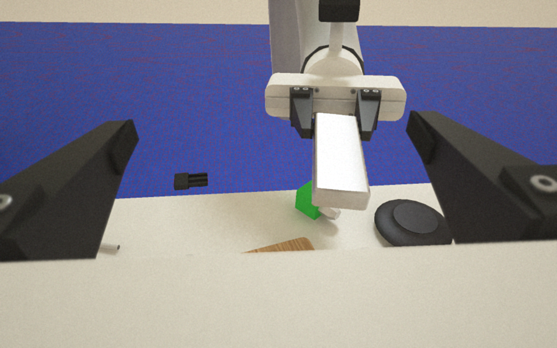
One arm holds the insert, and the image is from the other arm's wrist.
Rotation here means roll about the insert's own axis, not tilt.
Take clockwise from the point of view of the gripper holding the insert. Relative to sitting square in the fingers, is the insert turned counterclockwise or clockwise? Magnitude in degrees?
4.3° counterclockwise
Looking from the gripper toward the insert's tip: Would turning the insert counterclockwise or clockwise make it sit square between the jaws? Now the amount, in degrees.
4.3° clockwise
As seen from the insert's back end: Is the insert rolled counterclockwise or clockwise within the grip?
counterclockwise
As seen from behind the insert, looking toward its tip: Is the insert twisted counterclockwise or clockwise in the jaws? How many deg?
4.3° counterclockwise
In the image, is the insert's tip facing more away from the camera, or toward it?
toward
